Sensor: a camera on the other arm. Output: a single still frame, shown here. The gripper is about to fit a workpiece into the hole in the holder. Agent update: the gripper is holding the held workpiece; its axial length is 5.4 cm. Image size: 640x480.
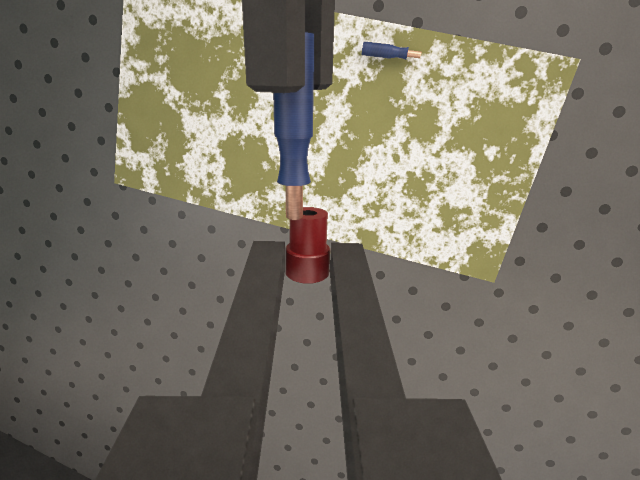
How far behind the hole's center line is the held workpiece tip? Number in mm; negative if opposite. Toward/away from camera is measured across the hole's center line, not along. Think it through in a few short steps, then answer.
Tip at (294, 216), hole at (308, 212)
Gap along the axis ≈ 0.2 mm
Pushed straight in, it lands at (294, 217)
Its miss has a component of 5.0 px toward the viewer
Scale that way ≈ 0.96 px/mm
Offset = 5.0 / 0.96 = 5.2 mm
Answer: -5.2
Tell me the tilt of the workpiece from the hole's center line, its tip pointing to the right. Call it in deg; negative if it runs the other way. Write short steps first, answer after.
Tip at (294, 216)
30 mm back along its center line: (293, 124)
If it were straight, that would be at (295, 124)
The difference has a component of 1.4 px to the left
At about 3.28 px/mm, that's 1.4 / 3.28 = 0.4 mm
Its tail end leans asin(0.4 / 30) = 1° that way, so its tip points to the right
Answer: +1
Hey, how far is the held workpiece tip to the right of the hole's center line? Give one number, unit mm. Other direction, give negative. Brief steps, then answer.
Tip at (294, 216), hole at (308, 212)
Gap along the axis ≈ 0.2 mm
Pushed straight in, it lands at (294, 217)
Its miss has a component of 14.4 px to the left
Scale that way ≈ 2.9 px/mm
Offset = 14.4 / 2.9 = 5.0 mm
Answer: -5.0
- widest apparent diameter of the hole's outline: 17 px
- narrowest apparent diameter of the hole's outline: 5 px
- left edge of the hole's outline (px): (300, 212)
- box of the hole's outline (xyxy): [300, 210, 317, 215]
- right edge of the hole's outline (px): (317, 213)
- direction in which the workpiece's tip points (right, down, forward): [-0.02, 0.91, 0.41]
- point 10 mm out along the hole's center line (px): (309, 185)
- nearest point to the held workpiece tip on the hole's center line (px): (308, 212)
